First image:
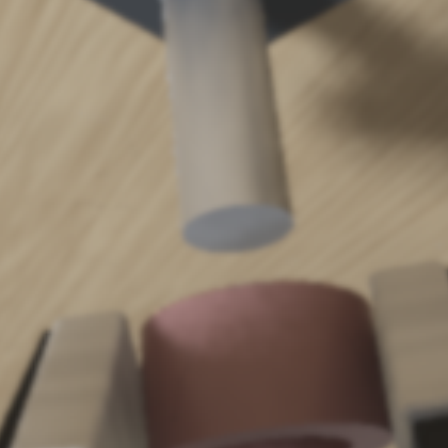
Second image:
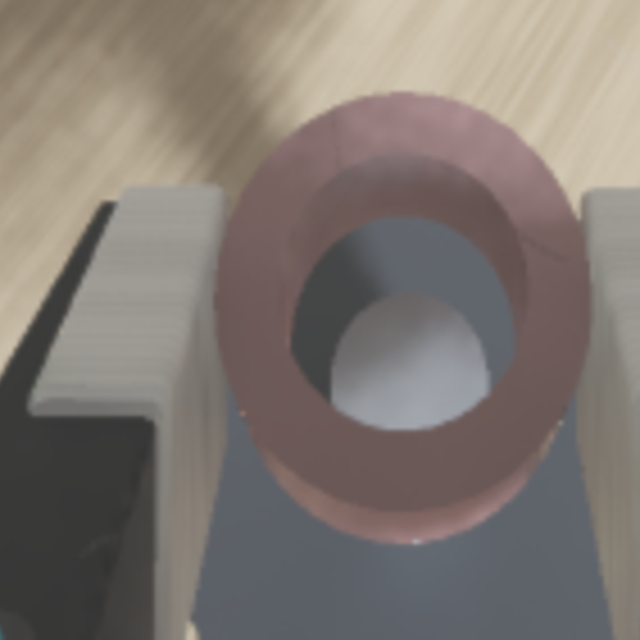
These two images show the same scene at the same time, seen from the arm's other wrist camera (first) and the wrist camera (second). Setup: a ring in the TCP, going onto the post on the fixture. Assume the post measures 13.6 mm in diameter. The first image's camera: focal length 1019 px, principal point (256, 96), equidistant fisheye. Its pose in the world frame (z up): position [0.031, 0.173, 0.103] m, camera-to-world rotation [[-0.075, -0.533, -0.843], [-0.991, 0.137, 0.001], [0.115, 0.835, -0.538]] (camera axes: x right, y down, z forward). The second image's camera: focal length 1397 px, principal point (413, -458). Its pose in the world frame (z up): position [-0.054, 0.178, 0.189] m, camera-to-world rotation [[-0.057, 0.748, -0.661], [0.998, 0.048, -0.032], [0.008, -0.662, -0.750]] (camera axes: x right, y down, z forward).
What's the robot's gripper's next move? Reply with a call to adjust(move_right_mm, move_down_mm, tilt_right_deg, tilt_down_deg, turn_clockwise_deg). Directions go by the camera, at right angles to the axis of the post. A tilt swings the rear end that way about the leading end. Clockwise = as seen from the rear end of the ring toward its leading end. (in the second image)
adjust(0.6, 0.8, 0, 0, 0)
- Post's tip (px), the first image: (238, 229)
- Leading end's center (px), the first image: (255, 325)
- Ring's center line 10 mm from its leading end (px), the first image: (266, 407)
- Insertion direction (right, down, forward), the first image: [-0.12, -0.83, 0.54]
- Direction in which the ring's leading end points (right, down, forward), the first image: [-0.11, -0.84, 0.54]
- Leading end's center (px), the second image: (402, 336)
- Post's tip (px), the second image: (409, 380)
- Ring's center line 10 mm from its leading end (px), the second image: (403, 304)
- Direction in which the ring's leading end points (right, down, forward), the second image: [-0.01, 0.66, 0.75]
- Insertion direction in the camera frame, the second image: [-0.01, 0.66, 0.75]
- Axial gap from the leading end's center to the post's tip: 12.1 mm
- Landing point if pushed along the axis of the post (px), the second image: (402, 369)
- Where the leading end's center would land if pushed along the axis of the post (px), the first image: (244, 231)
